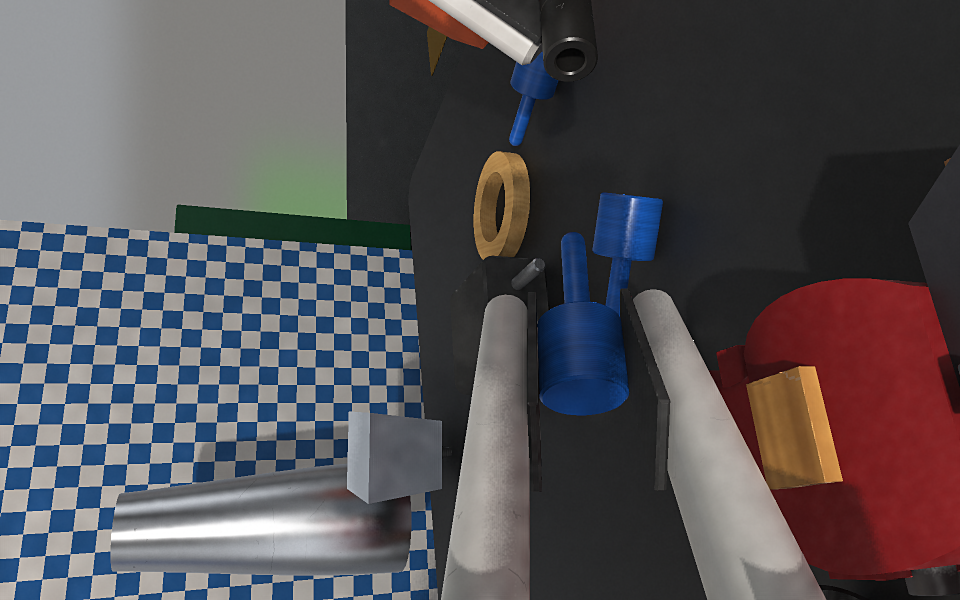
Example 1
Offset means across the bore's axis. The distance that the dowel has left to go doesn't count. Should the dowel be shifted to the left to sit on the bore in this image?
No
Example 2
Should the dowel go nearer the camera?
Yes
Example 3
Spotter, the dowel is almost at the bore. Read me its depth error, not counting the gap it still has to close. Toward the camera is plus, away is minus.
-22.9 mm
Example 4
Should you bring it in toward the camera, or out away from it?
In toward the camera
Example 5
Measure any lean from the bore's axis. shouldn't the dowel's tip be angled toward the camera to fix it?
yes
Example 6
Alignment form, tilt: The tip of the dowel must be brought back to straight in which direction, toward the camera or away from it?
The tip must be brought back 2.4° toward the camera.
